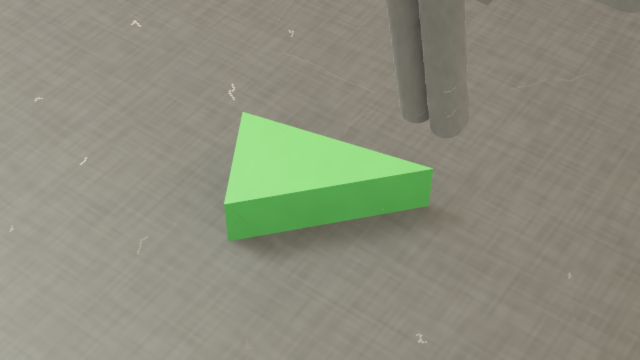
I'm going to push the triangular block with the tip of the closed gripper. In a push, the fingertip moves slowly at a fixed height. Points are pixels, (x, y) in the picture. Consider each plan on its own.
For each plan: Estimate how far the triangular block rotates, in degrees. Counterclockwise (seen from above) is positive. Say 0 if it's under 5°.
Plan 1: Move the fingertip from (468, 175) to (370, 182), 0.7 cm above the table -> -16
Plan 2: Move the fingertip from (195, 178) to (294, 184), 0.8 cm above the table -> 0
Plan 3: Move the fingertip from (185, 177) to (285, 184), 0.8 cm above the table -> 0
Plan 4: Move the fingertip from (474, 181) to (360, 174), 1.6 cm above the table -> 0
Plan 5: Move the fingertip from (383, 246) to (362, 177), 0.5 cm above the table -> 31
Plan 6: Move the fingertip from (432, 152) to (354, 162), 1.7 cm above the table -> -14
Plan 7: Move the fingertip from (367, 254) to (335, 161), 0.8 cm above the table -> 44
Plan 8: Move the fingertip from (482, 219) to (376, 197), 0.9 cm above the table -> 11
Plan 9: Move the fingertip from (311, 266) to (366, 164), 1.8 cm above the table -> 28
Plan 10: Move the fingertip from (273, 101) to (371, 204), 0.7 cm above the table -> -26
